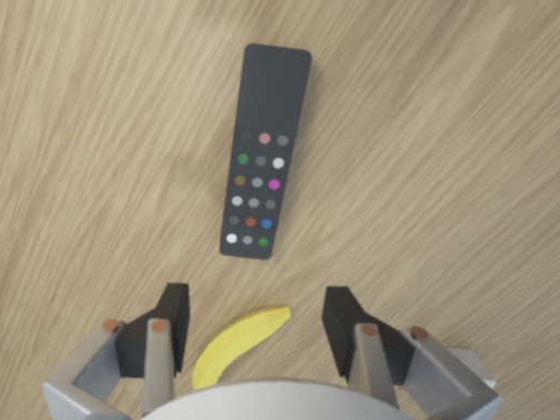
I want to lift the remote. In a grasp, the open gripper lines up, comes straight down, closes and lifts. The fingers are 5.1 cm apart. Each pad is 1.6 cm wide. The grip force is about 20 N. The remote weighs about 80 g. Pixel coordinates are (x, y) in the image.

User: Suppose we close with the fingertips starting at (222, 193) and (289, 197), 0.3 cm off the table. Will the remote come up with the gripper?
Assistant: Yes.
